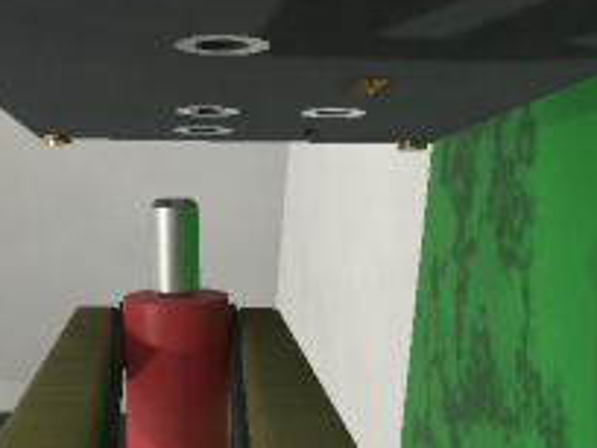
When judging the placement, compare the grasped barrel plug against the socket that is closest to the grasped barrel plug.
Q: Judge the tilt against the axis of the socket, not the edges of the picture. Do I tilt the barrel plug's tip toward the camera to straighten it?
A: No.

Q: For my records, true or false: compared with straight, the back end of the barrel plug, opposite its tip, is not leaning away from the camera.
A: False

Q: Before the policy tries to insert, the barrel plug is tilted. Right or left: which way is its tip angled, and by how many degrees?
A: Left, 2 degrees

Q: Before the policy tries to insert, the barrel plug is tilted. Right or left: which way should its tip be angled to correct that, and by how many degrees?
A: Right, 2 degrees

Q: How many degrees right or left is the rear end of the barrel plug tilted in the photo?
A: 2° right.

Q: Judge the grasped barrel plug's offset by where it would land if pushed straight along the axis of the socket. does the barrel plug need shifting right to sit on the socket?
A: yes

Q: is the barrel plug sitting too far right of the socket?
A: no

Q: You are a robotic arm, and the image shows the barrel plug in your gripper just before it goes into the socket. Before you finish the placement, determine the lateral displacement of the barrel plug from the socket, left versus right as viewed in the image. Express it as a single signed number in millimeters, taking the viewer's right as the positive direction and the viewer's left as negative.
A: -5.1 mm
